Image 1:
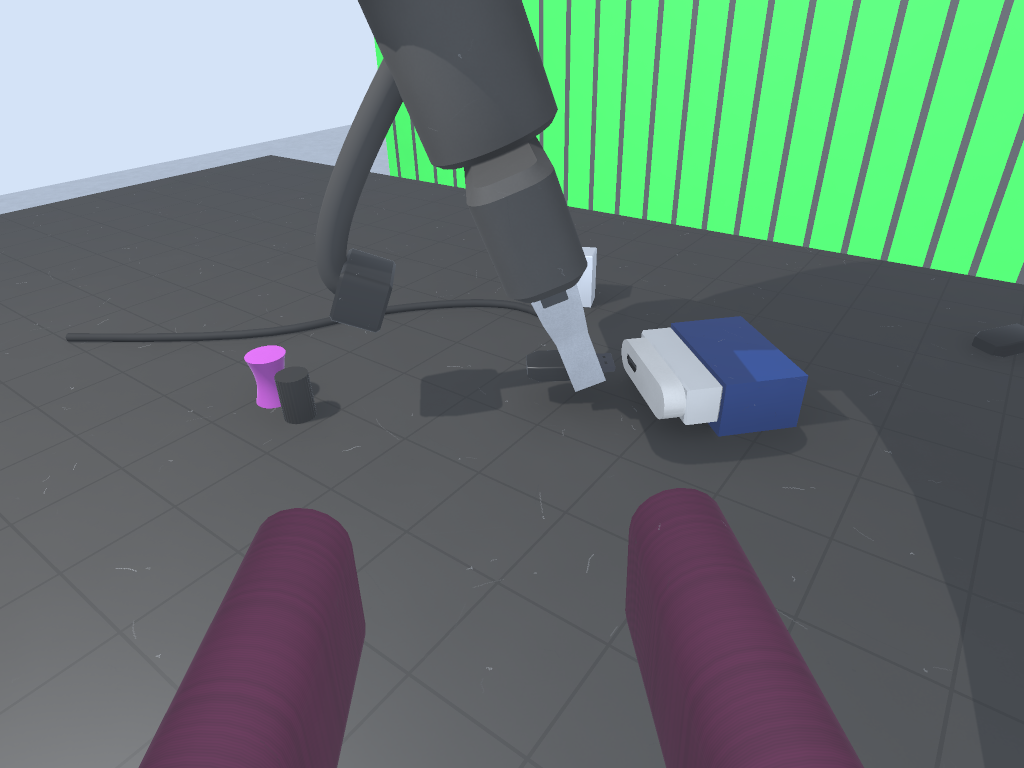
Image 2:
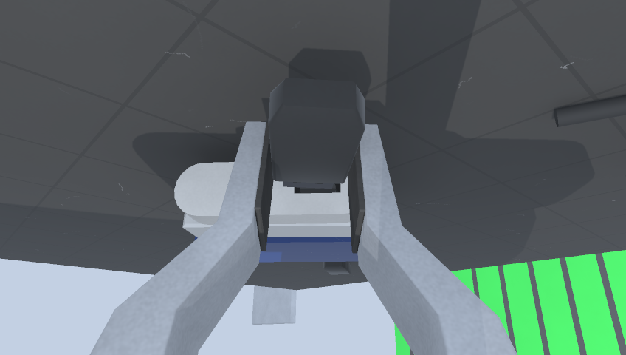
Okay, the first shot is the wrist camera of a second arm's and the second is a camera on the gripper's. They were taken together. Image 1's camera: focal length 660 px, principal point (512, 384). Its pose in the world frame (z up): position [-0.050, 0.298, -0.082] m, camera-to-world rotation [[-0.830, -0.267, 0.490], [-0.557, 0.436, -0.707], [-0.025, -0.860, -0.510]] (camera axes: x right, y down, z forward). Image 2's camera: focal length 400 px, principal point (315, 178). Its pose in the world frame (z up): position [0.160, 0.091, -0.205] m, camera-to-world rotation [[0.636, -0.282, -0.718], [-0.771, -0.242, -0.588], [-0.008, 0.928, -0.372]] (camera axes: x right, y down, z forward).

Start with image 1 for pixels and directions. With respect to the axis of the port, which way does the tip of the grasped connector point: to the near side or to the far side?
Near side
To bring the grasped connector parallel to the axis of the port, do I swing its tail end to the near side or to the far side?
Near side
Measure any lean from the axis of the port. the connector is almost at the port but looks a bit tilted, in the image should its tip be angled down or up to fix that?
its tip should be angled up.
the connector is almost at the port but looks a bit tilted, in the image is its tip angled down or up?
its tip is angled down.
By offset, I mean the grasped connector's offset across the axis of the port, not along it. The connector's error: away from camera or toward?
Toward the camera.
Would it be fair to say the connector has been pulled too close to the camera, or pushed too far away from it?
pulled
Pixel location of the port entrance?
(631, 363)
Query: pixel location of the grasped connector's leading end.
(613, 363)
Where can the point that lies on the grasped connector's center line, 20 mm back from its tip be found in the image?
(574, 364)
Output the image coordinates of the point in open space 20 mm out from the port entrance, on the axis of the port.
(594, 367)
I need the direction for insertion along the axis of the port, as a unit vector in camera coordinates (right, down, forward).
[0.98, -0.11, 0.13]
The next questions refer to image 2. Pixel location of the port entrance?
(317, 185)
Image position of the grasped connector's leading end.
(307, 180)
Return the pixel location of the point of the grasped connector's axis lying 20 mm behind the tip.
(311, 150)
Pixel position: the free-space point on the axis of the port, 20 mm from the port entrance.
(312, 158)
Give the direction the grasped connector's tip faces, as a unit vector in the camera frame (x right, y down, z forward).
[-0.07, 0.37, 0.93]
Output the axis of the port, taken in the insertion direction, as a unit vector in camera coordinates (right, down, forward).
[0.07, 0.37, 0.93]
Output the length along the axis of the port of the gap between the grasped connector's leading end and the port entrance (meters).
0.0108 m
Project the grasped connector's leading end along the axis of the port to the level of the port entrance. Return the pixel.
(310, 193)
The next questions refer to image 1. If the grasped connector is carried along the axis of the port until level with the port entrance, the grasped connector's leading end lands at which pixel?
(633, 361)
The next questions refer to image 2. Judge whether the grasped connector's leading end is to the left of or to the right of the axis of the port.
Left
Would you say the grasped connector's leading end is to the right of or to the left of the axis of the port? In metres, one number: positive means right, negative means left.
-0.0025
